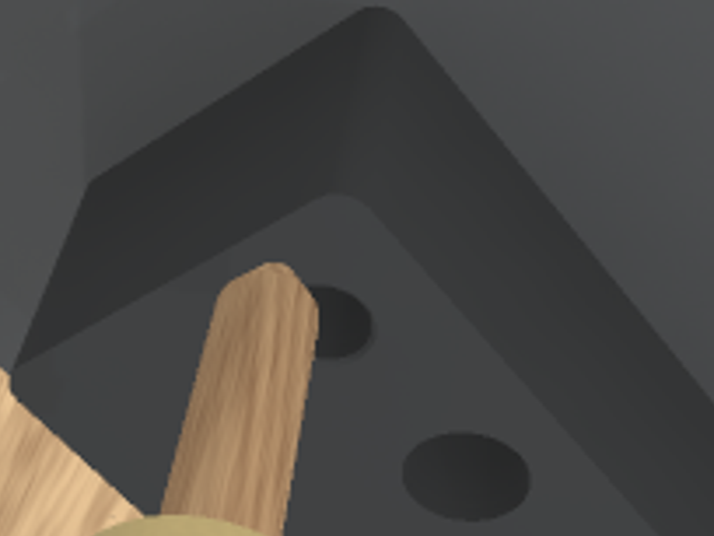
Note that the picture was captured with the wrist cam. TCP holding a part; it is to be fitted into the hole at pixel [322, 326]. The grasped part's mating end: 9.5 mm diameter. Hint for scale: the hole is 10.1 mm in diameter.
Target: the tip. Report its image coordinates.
(275, 278)
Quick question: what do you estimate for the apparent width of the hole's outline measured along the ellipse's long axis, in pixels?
97 px
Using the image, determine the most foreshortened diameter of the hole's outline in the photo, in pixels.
72 px
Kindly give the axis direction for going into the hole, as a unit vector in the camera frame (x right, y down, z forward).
[0.19, -0.65, 0.74]
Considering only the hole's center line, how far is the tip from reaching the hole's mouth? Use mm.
9.2 mm
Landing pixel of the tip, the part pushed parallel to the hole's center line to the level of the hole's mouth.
(289, 219)
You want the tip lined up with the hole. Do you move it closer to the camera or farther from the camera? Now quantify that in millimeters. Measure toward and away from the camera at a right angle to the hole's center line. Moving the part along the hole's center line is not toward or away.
Farther, 12.8 mm
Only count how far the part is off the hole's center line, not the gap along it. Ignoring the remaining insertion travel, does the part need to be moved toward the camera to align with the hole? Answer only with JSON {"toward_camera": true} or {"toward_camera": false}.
{"toward_camera": false}
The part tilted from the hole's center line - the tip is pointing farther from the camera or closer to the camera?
Farther
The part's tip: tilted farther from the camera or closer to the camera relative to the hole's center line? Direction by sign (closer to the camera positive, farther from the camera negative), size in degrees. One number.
-4
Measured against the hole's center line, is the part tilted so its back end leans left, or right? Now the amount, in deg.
Right, 1°
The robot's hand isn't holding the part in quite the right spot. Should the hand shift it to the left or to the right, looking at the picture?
It should shift it to the right.
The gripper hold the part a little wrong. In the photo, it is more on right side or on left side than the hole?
Left side
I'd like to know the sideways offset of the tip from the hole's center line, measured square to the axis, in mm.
13.9 mm
